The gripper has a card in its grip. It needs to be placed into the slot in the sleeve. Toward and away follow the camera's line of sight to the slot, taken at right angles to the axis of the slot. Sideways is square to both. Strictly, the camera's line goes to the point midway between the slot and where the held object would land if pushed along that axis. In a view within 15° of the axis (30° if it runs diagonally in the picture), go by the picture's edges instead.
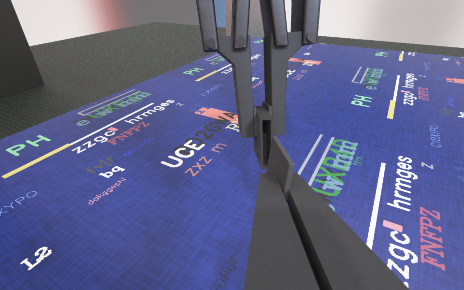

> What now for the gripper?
Twist the card 10° counterclockwise, as seen from its tail end. Shift the card 1.8 mm right and 3.6 mm closer to the camera. Then guide it straight in.

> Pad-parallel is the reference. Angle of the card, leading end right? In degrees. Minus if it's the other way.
-2

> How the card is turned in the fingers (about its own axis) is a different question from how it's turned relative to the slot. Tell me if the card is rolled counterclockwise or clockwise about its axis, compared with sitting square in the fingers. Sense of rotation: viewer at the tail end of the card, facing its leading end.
Clockwise

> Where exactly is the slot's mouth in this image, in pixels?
(266, 144)

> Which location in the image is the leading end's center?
(270, 158)

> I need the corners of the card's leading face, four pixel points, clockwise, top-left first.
(272, 135), (276, 136), (268, 180), (264, 180)

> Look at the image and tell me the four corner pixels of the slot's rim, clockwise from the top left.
(262, 120), (270, 119), (271, 166), (263, 167)

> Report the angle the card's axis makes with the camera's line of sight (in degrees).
26

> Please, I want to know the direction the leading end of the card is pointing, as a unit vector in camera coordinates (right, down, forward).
[-0.06, -0.35, 0.93]

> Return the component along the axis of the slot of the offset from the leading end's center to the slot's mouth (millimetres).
10.1

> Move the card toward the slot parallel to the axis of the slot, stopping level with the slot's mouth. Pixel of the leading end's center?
(266, 151)

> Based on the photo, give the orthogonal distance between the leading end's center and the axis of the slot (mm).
4.0
